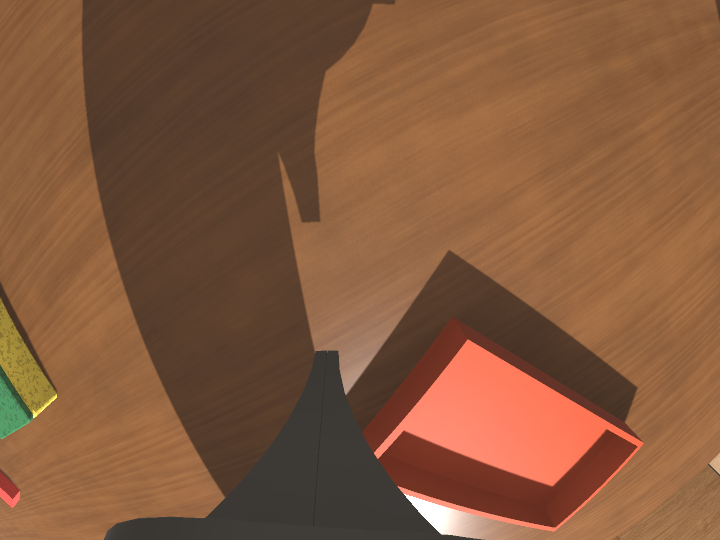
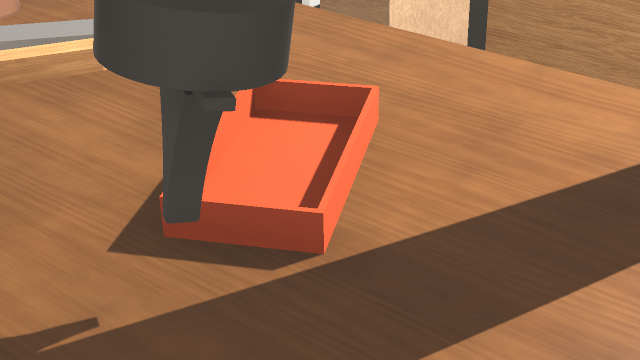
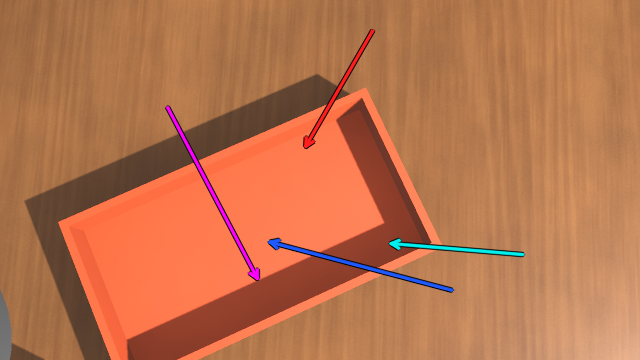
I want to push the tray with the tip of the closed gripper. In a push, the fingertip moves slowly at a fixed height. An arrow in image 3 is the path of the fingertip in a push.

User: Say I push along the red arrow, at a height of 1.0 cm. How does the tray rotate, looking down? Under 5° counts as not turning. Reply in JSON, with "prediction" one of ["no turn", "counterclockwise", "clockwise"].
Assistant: {"prediction": "clockwise"}
